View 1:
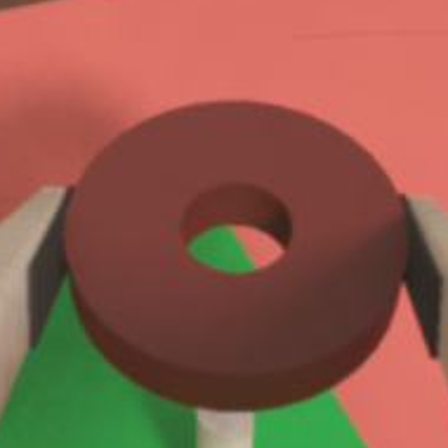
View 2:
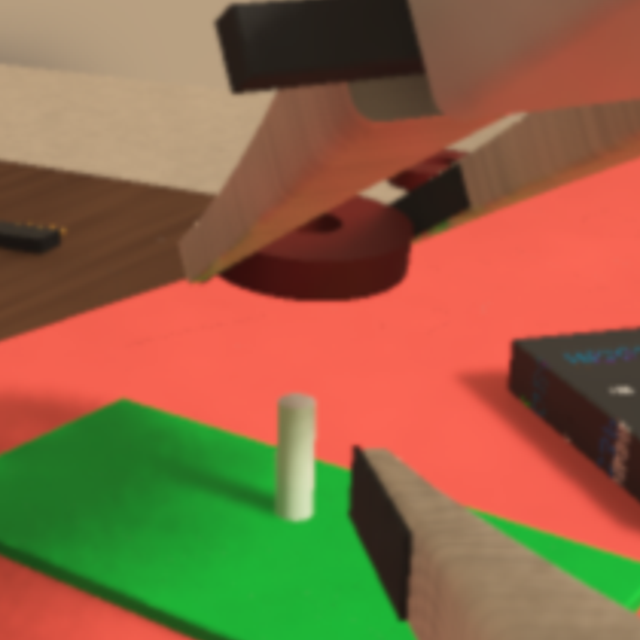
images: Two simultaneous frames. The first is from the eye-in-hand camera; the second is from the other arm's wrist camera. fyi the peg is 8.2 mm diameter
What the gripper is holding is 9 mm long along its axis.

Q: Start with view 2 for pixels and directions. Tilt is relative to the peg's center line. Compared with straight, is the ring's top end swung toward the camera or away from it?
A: The top end is swung toward the camera.
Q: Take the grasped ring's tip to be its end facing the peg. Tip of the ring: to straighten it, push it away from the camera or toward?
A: Toward
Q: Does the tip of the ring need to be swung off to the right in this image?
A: Yes.
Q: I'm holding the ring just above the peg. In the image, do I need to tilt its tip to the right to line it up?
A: Yes
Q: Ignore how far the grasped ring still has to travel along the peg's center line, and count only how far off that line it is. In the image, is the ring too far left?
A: No
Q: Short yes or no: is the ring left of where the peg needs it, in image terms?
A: No
